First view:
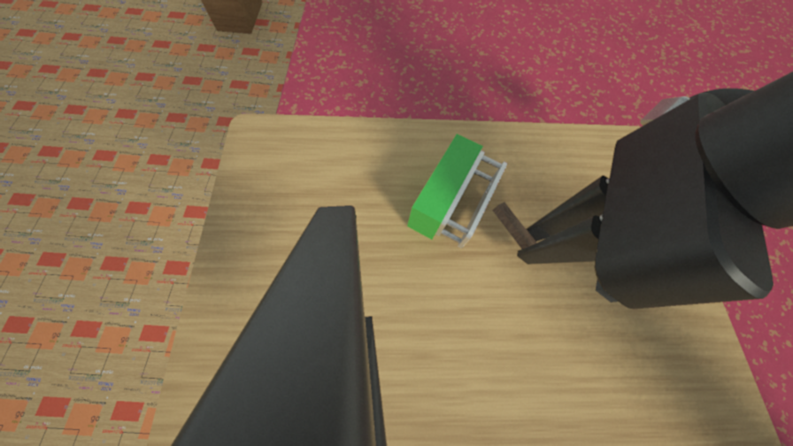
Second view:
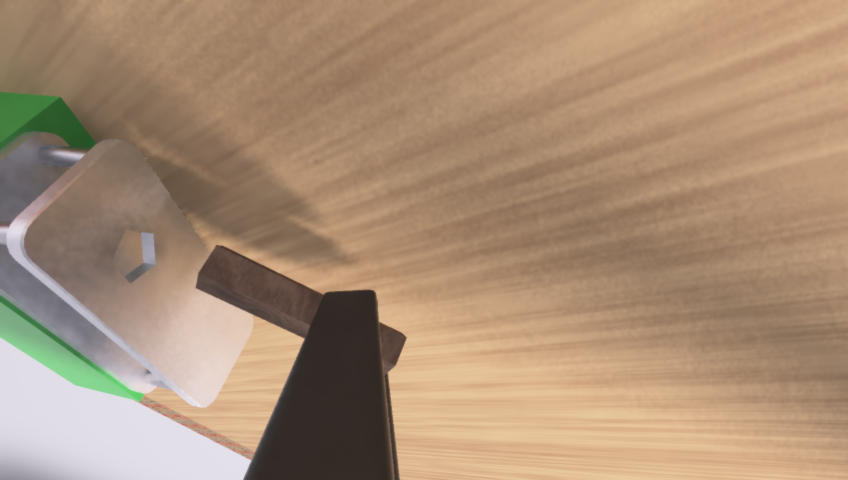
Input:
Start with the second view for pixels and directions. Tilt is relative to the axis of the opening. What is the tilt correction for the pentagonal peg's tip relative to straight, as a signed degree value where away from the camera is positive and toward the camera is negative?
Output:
+26.3°
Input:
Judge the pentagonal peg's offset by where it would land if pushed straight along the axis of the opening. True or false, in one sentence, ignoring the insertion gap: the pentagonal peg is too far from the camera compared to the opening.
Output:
True, it is too far from the camera.
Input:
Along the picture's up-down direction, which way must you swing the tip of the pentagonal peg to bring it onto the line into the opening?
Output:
Downward
